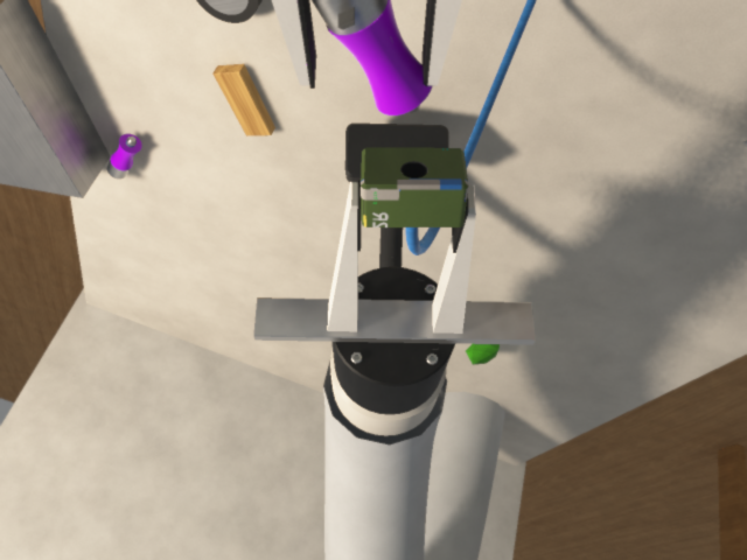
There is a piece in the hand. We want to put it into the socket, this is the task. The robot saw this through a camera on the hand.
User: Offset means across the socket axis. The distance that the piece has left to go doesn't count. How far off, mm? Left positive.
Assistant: 1 mm
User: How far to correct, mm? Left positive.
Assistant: -1 mm
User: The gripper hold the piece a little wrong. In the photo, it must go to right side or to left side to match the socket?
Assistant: Right side
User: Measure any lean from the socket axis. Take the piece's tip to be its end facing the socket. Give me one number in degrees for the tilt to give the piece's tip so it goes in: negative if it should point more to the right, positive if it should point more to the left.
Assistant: +24°
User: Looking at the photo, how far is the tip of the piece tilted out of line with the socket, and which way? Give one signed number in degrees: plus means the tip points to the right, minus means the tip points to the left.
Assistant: 24°
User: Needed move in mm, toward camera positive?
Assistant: -6 mm
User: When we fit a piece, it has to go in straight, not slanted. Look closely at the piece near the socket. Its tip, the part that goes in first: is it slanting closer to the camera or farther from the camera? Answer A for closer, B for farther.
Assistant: B
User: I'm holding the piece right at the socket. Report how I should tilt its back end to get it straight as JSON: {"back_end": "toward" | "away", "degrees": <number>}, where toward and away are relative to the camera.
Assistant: {"back_end": "away", "degrees": 13}
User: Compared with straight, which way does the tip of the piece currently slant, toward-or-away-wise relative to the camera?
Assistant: Away from the camera
